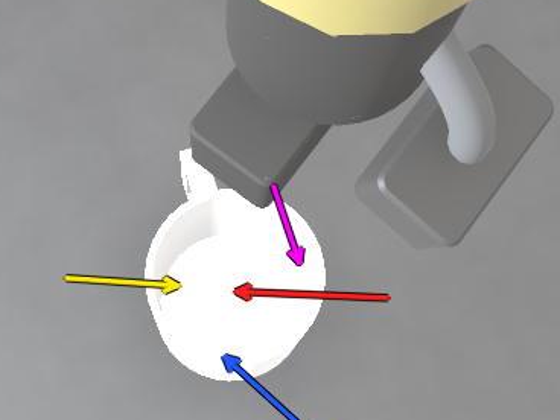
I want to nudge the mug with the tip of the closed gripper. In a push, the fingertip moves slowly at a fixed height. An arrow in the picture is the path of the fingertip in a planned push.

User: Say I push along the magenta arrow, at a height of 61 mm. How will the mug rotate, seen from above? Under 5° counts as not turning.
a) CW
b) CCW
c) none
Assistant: a
